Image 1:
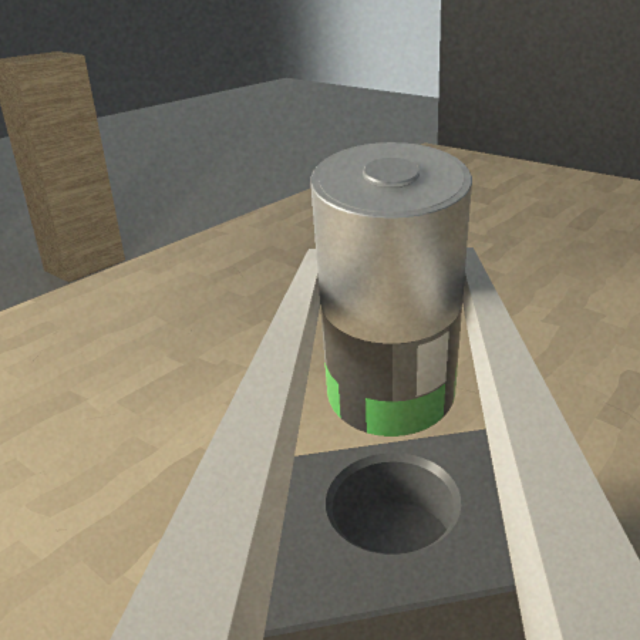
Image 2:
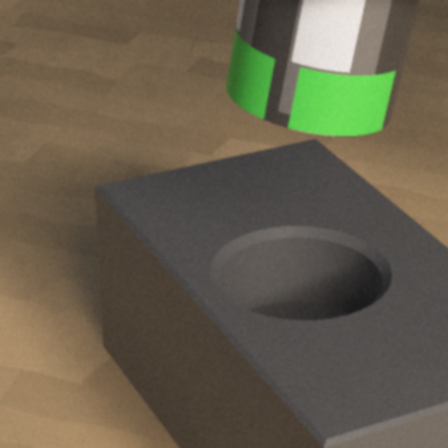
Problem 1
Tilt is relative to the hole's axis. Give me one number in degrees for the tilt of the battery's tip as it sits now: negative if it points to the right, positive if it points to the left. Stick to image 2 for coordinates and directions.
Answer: +9°
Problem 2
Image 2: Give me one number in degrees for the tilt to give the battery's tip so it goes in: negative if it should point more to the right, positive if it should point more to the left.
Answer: -9°
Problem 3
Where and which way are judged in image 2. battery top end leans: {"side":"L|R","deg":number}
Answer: {"side":"R","deg":9}
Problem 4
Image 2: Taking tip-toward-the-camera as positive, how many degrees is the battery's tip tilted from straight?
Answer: 3 degrees
